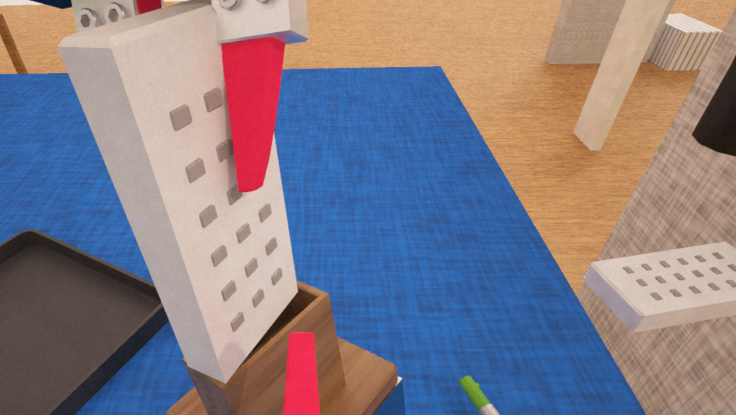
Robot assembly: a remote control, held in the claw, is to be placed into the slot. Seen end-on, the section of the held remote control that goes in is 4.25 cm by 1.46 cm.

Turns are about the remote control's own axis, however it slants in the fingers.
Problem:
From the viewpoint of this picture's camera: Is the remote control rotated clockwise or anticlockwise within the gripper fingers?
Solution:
Clockwise
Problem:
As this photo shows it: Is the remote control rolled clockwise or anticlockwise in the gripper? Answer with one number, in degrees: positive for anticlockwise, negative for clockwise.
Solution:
-13
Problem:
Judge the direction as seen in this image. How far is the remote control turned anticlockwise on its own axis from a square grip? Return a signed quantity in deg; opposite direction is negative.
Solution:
-13
